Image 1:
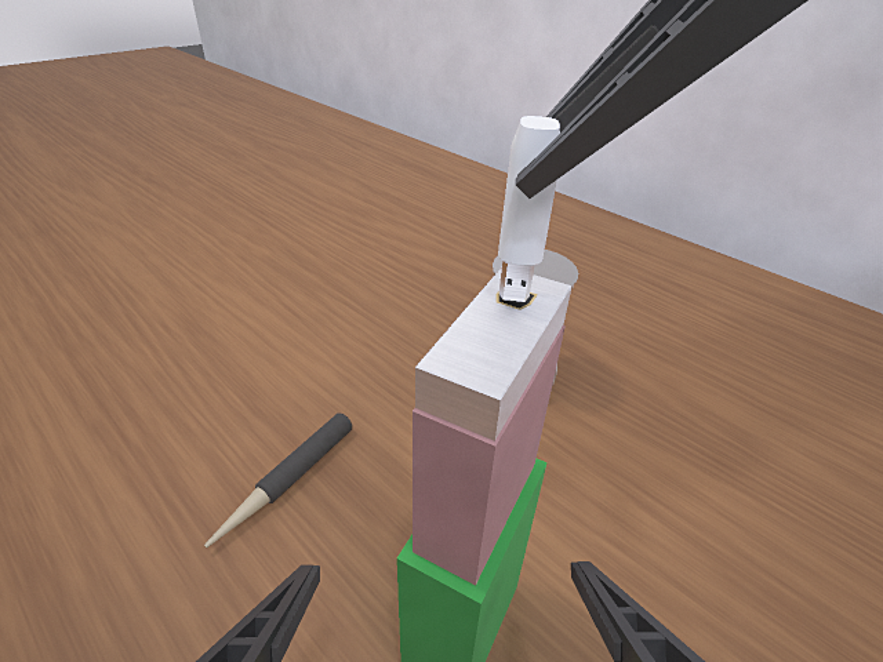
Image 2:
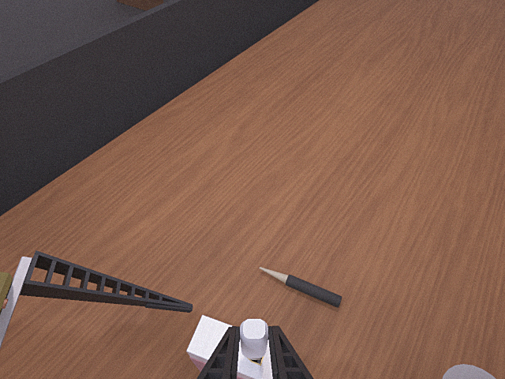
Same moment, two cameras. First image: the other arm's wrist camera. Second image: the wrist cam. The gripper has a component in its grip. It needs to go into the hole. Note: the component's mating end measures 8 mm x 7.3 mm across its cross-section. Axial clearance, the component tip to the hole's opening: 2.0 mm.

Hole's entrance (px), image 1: (514, 297)
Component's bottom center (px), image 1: (514, 293)
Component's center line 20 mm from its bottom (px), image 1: (524, 224)
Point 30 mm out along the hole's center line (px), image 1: (529, 191)
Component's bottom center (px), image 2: (253, 351)
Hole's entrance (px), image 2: (255, 353)
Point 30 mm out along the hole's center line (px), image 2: (255, 338)
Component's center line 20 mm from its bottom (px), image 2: (253, 342)
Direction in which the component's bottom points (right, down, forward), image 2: [0.00, 0.63, 0.78]
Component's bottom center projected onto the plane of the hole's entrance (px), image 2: (253, 352)
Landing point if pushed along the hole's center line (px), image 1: (513, 300)

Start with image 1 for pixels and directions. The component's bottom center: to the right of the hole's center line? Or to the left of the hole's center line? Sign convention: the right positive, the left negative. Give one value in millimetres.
-0.3

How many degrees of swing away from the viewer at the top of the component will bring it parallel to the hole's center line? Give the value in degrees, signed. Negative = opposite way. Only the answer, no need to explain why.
-1

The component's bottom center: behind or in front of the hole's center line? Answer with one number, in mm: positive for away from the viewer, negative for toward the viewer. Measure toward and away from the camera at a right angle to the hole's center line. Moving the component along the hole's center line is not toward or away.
-1.3

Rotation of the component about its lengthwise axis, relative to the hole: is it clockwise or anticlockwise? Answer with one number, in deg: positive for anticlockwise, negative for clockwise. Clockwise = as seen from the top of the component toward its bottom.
+20
